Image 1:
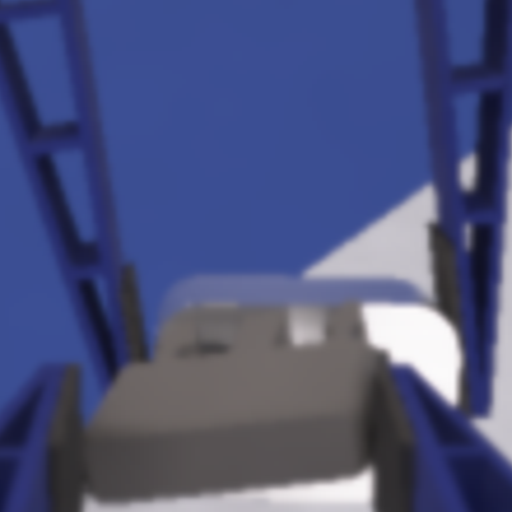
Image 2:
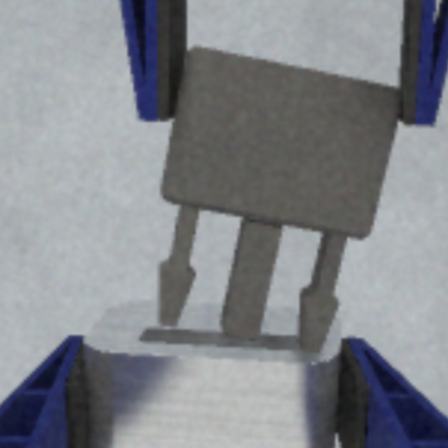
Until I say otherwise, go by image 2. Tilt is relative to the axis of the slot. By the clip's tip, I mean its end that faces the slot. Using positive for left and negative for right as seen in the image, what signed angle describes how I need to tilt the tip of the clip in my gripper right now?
-10.9°
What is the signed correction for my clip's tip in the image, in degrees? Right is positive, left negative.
10.9°
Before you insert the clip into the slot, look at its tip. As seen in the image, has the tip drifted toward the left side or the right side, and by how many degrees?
The left side, 10.9 degrees
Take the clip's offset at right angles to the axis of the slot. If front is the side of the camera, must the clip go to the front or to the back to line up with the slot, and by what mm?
To the back, 6.0 mm.
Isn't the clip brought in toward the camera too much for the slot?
Yes
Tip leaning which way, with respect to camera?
Toward the camera.
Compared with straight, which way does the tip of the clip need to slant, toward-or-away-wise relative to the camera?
Away from the camera
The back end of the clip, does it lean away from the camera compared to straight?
Yes
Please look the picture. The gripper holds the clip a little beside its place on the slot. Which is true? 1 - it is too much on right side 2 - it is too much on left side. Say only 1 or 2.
1
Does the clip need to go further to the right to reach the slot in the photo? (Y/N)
N
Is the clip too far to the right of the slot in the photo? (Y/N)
Y
